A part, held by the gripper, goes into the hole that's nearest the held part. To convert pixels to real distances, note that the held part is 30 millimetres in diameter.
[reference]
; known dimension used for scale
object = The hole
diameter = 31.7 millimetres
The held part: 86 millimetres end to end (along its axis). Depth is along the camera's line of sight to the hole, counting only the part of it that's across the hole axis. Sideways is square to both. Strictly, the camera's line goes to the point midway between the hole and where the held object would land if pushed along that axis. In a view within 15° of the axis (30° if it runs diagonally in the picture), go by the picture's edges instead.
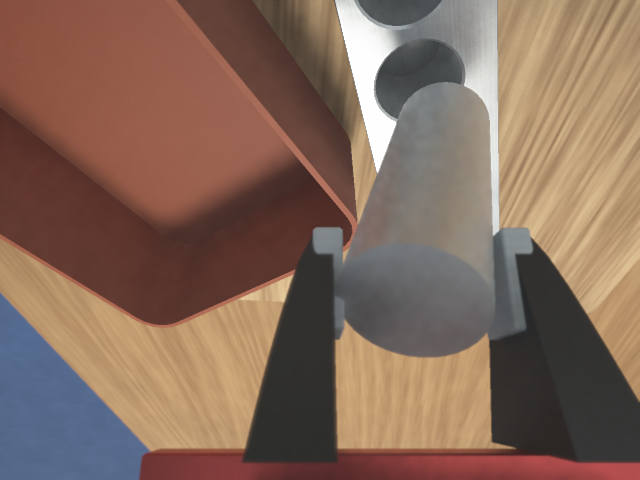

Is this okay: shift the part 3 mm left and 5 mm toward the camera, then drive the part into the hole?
Not yet. Swing the part's rear end 11° right and 14° away from the camera, pivoting on its leading end. Then make that move, and guide it straight in.
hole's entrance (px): [418, 84]
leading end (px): [442, 127]
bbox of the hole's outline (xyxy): [375, 41, 462, 122]
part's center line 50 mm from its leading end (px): [428, 206]
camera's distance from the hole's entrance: 17.9 cm
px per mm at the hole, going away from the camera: 2.5
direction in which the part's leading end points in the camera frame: [0.28, -0.59, 0.76]
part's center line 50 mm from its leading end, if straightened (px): [479, 230]
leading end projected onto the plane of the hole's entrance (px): [430, 93]
